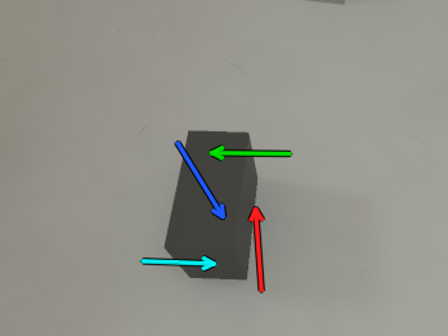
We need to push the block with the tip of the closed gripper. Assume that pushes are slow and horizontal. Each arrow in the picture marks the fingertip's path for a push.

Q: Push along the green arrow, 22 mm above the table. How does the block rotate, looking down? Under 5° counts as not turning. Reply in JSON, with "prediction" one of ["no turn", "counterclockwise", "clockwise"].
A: {"prediction": "counterclockwise"}
